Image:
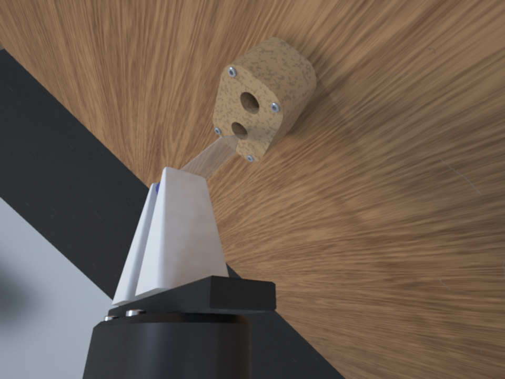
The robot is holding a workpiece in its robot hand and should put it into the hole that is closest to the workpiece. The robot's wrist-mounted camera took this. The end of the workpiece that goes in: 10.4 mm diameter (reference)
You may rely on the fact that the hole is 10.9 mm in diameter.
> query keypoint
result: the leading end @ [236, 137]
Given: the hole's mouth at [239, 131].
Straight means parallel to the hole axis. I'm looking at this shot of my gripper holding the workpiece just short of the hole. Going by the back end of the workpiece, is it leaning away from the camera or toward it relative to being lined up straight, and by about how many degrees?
Toward the camera, 14°
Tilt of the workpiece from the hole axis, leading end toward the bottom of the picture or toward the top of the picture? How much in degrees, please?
1° down
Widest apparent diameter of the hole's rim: 22 px
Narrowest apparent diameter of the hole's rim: 12 px
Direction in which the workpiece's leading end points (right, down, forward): [0.49, -0.58, 0.65]
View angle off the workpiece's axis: 44°
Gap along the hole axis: 3.8 mm
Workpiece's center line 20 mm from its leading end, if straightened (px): [209, 161]
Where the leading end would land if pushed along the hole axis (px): [241, 133]
